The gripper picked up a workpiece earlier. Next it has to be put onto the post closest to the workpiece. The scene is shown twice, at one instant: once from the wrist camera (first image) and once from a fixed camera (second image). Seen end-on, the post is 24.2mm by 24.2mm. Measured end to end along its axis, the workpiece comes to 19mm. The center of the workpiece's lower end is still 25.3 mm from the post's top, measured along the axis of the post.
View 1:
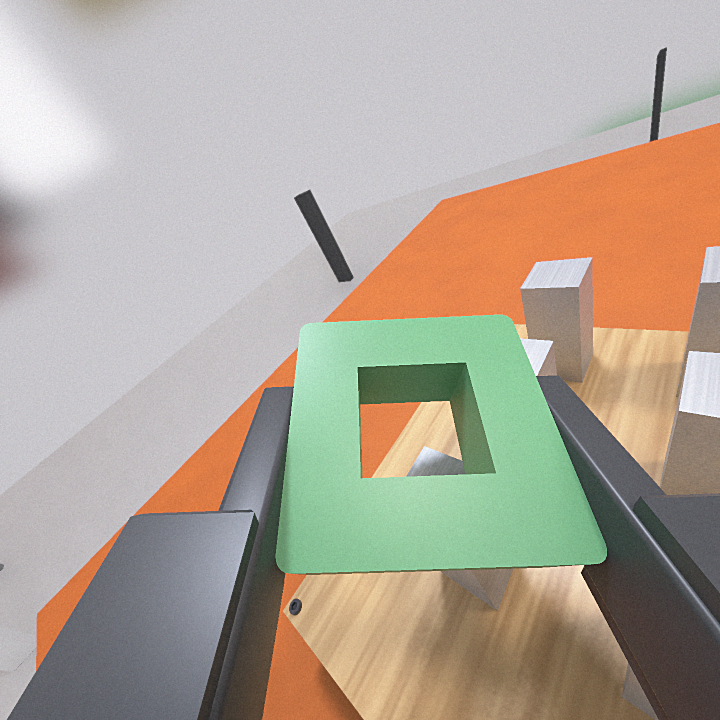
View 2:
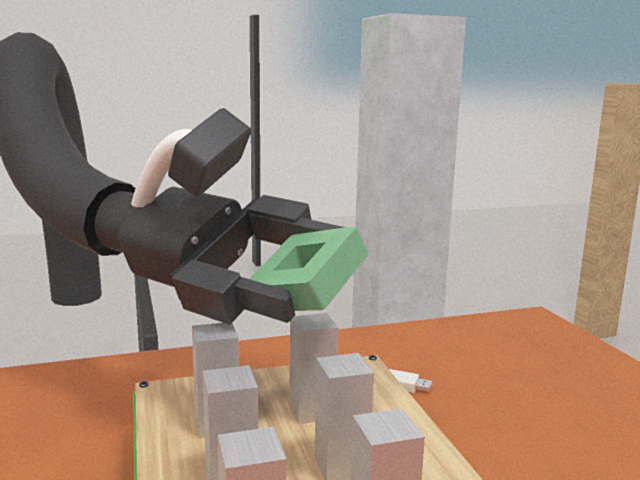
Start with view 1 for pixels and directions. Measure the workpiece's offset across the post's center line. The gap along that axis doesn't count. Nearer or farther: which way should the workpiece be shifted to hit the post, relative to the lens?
Farther

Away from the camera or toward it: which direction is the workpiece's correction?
Away from the camera.

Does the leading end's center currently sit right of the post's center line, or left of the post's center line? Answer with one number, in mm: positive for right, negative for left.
-0.6

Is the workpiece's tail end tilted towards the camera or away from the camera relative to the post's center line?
Towards

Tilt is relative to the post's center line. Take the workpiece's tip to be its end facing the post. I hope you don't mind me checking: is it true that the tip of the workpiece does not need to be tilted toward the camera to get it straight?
No

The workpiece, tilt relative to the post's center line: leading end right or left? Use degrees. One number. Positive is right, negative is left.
-15
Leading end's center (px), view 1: (410, 446)
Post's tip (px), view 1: (438, 489)
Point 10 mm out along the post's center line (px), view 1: (428, 473)
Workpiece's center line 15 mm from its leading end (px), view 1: (416, 422)
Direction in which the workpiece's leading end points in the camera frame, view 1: [0.04, 0.57, 0.82]
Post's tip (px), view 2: (313, 321)
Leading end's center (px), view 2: (313, 282)
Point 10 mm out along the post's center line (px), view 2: (313, 306)
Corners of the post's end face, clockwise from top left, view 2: (289, 316), (326, 313), (338, 327), (299, 331)
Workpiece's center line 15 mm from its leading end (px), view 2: (302, 262)
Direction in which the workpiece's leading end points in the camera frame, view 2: [0.43, 0.82, 0.37]
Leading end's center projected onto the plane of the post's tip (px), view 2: (313, 321)
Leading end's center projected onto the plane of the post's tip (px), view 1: (437, 492)
